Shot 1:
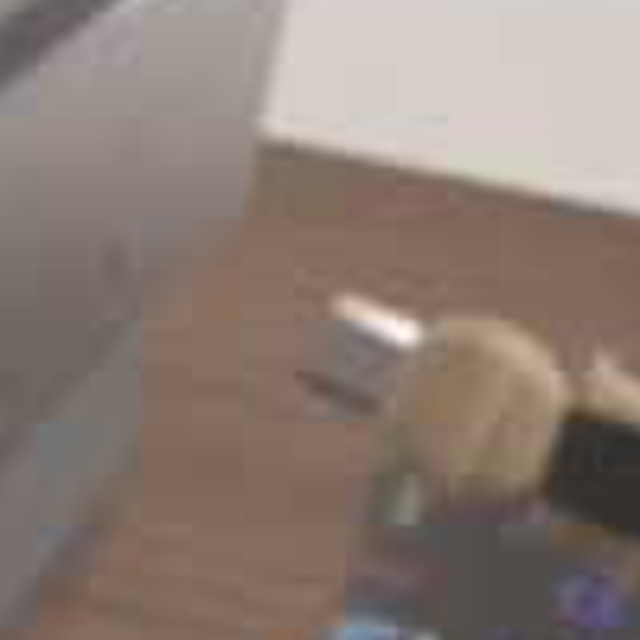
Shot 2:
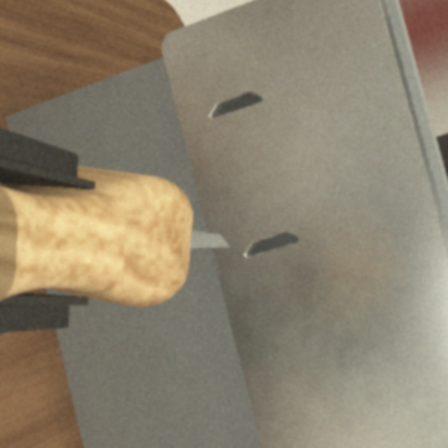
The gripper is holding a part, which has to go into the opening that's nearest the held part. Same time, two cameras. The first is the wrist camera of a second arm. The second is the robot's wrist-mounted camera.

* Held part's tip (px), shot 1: (319, 338)
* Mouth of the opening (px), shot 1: (111, 273)
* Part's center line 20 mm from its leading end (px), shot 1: (455, 400)
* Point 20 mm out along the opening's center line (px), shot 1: (244, 315)
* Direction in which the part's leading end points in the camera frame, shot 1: [-0.88, -0.42, 0.21]
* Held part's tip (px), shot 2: (202, 237)
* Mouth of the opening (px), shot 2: (270, 243)
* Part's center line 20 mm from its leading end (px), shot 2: (125, 236)
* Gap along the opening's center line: 31 mm
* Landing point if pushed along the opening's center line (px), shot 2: (269, 249)
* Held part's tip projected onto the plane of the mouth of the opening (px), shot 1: (114, 273)
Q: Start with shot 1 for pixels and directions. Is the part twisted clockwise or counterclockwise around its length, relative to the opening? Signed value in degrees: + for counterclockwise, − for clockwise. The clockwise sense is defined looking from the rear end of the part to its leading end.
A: -24.6
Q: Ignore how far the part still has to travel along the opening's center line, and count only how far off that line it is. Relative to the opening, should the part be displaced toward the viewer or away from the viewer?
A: Toward the viewer
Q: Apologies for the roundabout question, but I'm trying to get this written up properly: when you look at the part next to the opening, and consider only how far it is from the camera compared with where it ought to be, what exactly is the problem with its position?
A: It's too far from the camera
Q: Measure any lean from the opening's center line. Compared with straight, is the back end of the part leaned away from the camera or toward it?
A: Away from the camera
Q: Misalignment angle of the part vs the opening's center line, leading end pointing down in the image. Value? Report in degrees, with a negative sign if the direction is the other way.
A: -7.0
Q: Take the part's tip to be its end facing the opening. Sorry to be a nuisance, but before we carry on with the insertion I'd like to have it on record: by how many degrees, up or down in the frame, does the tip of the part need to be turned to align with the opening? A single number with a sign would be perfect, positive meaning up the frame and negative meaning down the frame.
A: -7.0°
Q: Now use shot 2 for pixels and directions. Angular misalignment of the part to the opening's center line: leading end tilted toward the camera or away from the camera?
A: Toward
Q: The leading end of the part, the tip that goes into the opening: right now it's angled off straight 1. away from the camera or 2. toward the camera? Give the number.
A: 2
